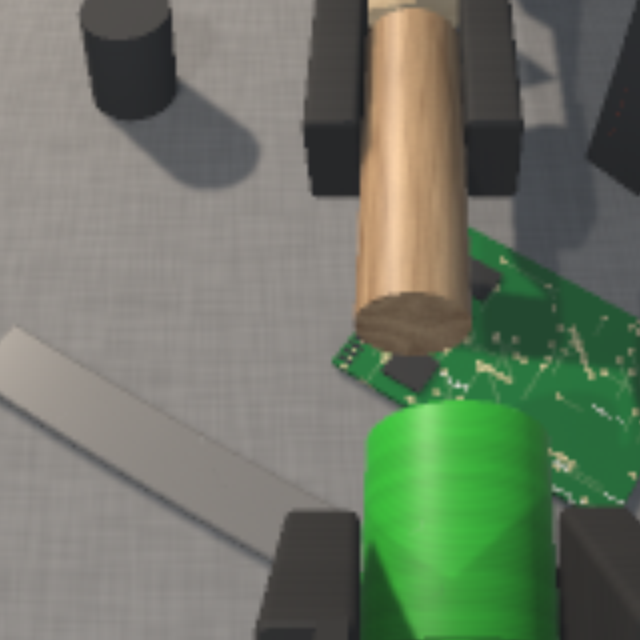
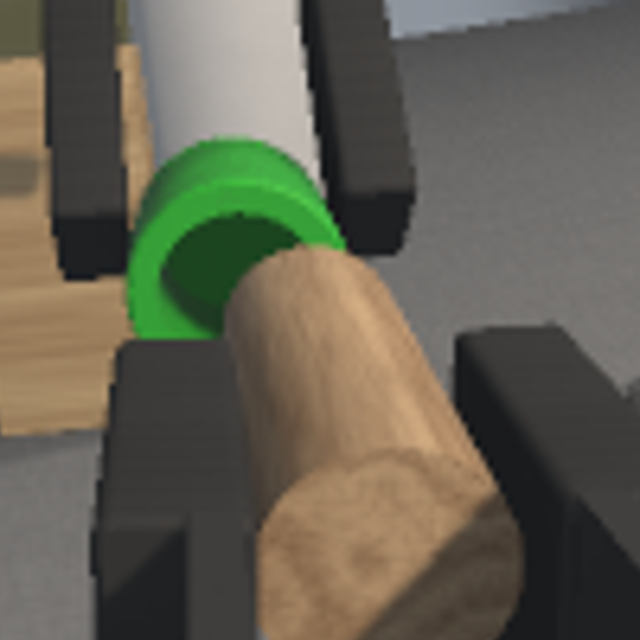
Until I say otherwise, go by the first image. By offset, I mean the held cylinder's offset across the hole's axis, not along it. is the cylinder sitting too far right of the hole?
no
